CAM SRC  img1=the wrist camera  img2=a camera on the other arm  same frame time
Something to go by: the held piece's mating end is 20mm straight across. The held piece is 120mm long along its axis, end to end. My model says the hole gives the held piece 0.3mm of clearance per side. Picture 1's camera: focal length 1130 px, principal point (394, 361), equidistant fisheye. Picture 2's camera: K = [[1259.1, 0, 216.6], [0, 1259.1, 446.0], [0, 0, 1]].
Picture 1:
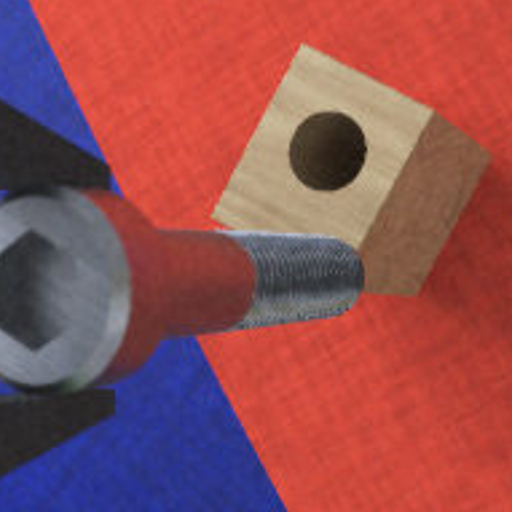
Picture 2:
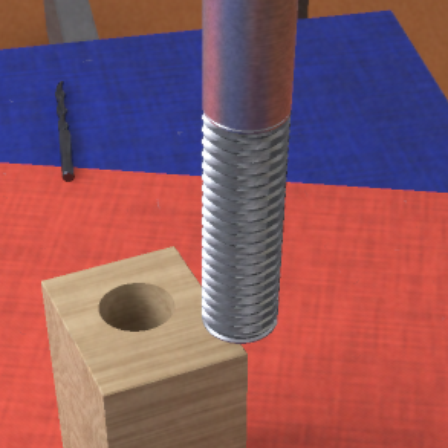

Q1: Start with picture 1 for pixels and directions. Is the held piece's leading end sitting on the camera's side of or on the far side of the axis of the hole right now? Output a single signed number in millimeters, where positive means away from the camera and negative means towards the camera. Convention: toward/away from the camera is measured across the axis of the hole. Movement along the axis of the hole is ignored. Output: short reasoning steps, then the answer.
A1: Picture 1: tip at (327, 276), hole at (327, 151)
Picture 2: tip at (239, 319), hole at (136, 306)
Let g be the gap along the axis, d the offset away from picture 1's camera, and s the offset downward in picture 1
s ≈ 29.8 mm
In picture 1 it looks -12.1 mm out along the axis: 0.35 g + 0.93 d - 0.14 s = -12.1
In picture 2 it looks -4.7 mm out along the axis: 0.78 g - 0.33 d - 0.54 s = -4.7
Solving: g = 9.5 mm, d = -12.1 mm
Answer: -12.1

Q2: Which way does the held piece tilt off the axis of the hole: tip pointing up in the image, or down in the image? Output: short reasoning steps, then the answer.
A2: Tip at (327, 276)
50 mm back along its center line: (239, 280)
If it were straight, that would be at (246, 268)
The difference has a component of 13.7 px down in the image
At about 5.03 px/mm, that's 13.7 / 5.03 = 2.7 mm
Its rear end leans asin(2.7 / 50) = 3° that way, so its tip points up in the image
Answer: up

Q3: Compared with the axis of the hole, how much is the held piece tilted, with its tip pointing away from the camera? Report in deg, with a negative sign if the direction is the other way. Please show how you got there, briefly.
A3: Tip at (327, 276)
50 mm back along its center line: (239, 280)
If it were straight, that would be at (246, 268)
The difference has a component of 4.4 px away from the camera
At about 4.63 px/mm, that's 4.4 / 4.63 = 1.0 mm
Its rear end leans asin(1.0 / 50) = 1° that way, so its tip points towards the camera
Answer: -1
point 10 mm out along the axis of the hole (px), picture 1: (313, 145)
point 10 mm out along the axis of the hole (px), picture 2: (134, 277)
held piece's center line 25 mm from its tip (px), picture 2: (242, 242)
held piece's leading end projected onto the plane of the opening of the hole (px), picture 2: (239, 346)
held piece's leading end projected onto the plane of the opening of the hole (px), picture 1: (339, 278)

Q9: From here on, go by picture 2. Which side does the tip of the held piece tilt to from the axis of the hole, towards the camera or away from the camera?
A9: away

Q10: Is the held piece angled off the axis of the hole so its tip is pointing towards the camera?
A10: no

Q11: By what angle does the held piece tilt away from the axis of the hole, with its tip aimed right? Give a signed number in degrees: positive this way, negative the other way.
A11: -1

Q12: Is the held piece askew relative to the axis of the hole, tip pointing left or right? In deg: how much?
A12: 1 deg left
